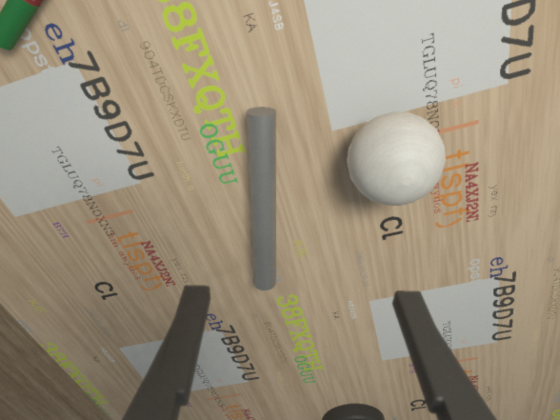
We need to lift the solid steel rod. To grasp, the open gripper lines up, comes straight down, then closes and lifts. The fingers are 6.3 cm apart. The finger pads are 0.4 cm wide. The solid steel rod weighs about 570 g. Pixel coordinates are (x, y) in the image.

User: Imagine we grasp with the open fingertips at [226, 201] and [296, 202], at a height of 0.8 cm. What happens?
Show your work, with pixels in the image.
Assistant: Way in: clear.
The fingers overlap it by 1.5 cm from their tips.
Width at the pads: 2.3 cm
Once gripped, the pads press on it head-on.
Weight: about 570 g
Center of mass: [263, 209], 0.6 cm horizontally from the middle of where it's gripped
The pads can hold that.
Answer: It's held firmly, and lifts cleanly.
